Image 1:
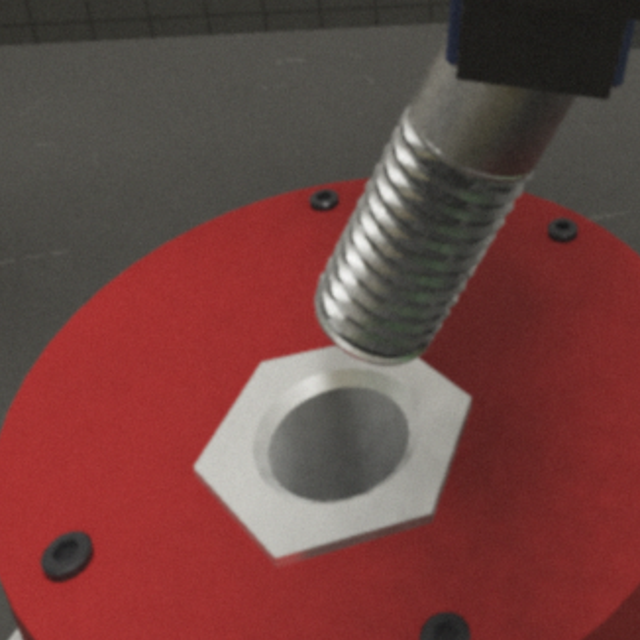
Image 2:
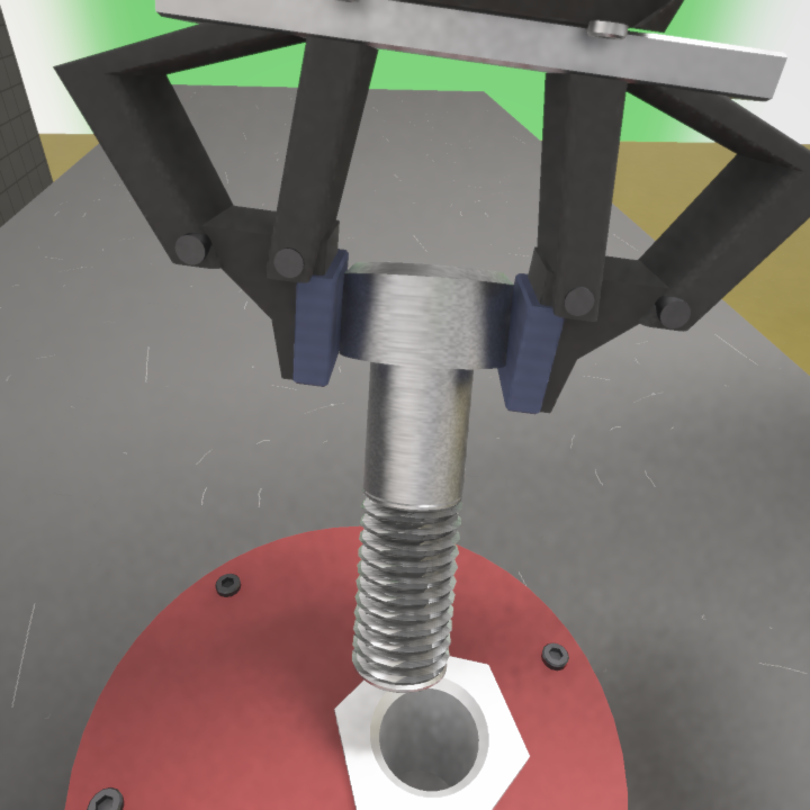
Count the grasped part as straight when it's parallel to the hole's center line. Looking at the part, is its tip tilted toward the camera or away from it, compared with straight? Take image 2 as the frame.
toward
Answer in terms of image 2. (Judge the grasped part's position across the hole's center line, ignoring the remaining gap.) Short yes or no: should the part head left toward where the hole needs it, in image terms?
No
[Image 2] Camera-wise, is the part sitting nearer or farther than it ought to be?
farther
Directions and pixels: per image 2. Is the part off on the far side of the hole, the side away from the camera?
Yes
